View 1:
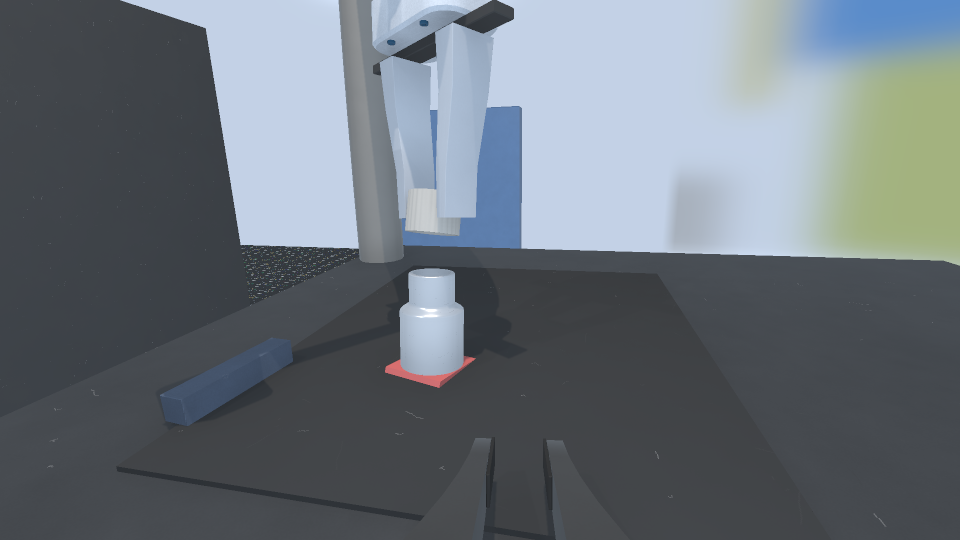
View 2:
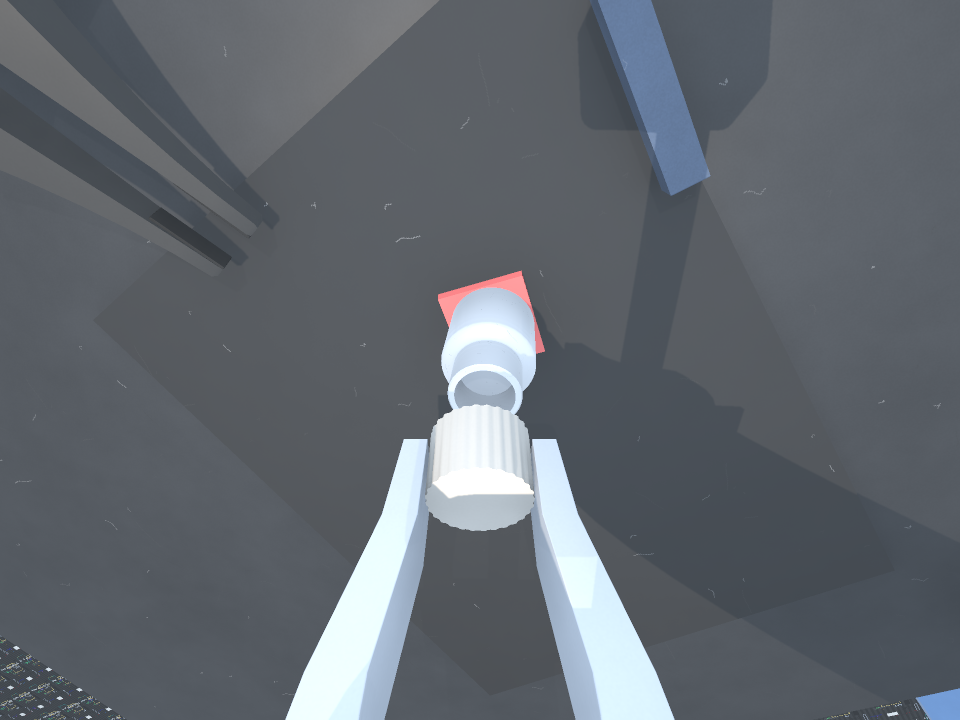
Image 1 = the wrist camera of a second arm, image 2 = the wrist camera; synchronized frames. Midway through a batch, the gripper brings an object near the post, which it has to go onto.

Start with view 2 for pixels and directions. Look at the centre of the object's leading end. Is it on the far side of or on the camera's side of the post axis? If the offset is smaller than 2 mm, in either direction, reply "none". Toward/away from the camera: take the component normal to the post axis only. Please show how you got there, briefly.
View 2: leading end at (479, 438), post at (484, 396)
View 1: leading end at (432, 233), post at (431, 272)
Let g be the gap along the axis, d the offset away from view 2's camera, and s the offset to the right in view 2
s ≈ 0.0 mm
In view 2 it looks 14.6 mm out along the axis: 0.58 g + 0.82 d = 14.6
In view 1 it looks 24.4 mm out along the axis: 0.98 g + 0.1 d + 0.16 s = 24.4
Solving: g = 24.9 mm, d = 0.2 mm
Answer: none
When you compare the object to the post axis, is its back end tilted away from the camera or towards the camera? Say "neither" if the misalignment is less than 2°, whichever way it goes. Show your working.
Leading end at (479, 438)
20 mm back along its center line: (479, 487)
If it were straight, that would be at (475, 480)
The difference has a component of 7.2 px away from the camera
At about 2.33 px/mm, that's 7.2 / 2.33 = 3.1 mm
Its back end leans asin(3.1 / 20) = 9° that way, so its leading end points towards the camera
Answer: Away
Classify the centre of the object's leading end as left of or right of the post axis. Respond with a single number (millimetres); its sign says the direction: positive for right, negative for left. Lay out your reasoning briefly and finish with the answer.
Leading end at (479, 438), post at (484, 396)
Gap along the axis ≈ 24.8 mm
Pushed straight on, it lands at (484, 397)
Its miss has a component of 0.1 px left
Scale that way ≈ 2.58 px/mm
Offset = 0.1 / 2.58 = 0.0 mm
Answer: 0.0
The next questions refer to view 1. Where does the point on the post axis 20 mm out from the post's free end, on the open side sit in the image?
(431, 241)
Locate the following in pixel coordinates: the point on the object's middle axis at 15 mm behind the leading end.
(434, 209)
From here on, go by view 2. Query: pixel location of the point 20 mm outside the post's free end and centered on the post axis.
(481, 429)
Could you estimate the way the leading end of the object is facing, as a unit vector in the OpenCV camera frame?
[0.00, -0.65, 0.76]
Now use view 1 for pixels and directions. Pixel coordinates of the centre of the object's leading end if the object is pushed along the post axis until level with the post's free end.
(432, 272)
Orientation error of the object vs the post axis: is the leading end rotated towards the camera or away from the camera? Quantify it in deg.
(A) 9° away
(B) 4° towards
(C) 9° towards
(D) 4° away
C
